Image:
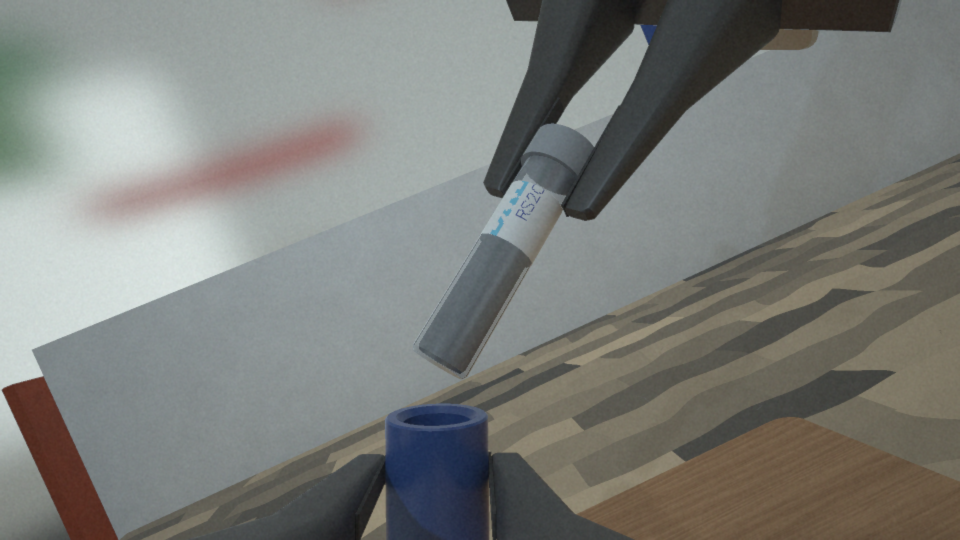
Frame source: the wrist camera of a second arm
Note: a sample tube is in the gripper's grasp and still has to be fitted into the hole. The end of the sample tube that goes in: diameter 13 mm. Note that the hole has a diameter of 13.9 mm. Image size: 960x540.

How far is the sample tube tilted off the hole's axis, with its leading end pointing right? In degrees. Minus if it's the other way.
-32
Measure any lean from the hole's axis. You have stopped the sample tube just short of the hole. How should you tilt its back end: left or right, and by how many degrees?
Left, 32°
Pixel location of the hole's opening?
(437, 414)
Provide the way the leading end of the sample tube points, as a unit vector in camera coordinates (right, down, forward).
[-0.50, 0.83, -0.25]
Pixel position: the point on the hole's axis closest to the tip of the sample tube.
(436, 364)
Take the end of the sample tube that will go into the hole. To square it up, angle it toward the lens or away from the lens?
Away from the lens
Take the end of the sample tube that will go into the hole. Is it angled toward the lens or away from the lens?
Toward the lens
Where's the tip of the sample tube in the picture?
(437, 364)
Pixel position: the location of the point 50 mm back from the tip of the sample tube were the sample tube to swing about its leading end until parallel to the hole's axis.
(435, 122)
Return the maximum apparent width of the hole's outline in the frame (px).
68 px
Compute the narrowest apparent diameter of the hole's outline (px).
17 px
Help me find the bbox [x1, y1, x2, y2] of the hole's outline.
[403, 406, 470, 423]
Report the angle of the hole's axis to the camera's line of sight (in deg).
76°
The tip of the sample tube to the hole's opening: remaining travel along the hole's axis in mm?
10.2 mm
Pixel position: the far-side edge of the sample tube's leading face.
(434, 365)
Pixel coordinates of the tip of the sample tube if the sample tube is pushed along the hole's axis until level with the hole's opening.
(437, 415)
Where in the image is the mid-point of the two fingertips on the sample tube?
(533, 203)
